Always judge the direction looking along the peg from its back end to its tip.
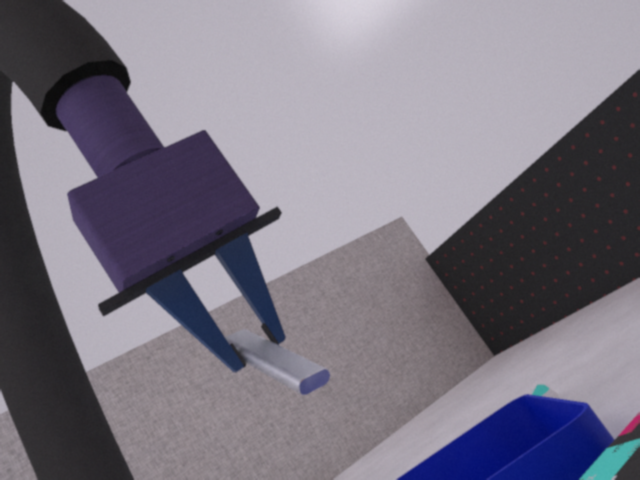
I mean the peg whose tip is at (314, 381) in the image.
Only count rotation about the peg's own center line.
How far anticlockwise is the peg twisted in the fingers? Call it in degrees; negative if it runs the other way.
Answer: 12
